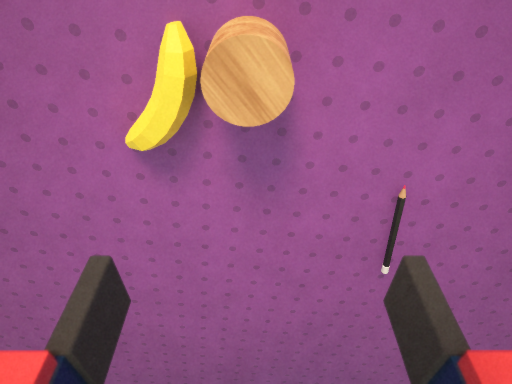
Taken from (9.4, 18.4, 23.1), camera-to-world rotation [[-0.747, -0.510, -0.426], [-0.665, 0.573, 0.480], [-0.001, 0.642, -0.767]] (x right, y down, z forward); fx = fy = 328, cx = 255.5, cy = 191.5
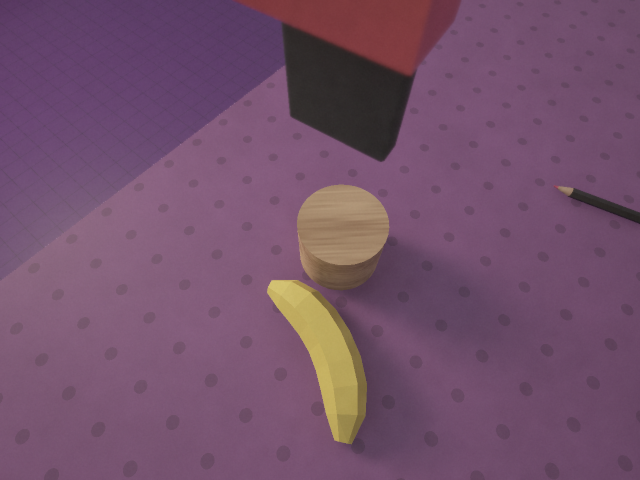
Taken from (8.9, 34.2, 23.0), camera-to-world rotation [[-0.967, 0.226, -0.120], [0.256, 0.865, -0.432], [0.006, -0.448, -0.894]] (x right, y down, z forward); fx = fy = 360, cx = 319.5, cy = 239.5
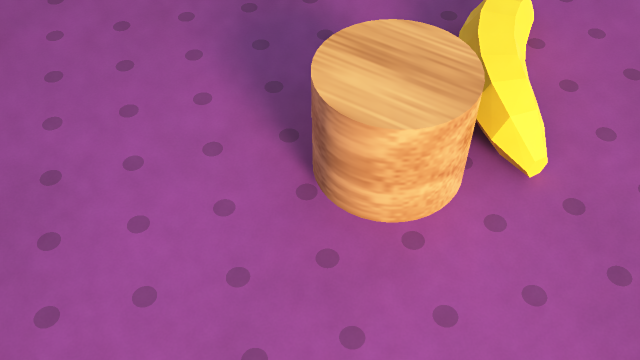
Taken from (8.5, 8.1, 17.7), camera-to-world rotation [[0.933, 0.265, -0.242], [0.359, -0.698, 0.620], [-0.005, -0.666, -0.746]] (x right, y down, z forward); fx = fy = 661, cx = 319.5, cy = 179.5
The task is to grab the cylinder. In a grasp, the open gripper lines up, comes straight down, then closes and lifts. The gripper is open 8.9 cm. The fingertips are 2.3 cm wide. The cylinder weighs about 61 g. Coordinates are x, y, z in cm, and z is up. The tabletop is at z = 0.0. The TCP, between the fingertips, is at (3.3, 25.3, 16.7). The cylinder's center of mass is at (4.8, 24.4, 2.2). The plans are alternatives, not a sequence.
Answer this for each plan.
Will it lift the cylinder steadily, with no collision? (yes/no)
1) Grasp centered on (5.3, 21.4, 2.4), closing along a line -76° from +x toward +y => no
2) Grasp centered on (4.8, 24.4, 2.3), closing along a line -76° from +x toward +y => yes
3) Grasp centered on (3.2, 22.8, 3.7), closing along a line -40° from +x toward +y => yes
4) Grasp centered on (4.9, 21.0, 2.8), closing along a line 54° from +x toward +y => no
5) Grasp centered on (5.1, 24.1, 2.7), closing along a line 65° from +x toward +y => yes
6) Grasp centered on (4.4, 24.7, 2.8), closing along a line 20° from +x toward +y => yes
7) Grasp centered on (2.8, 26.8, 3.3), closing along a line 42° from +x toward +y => no
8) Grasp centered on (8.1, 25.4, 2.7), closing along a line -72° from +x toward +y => no
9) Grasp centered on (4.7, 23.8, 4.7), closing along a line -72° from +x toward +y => no
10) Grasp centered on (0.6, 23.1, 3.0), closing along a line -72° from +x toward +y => no
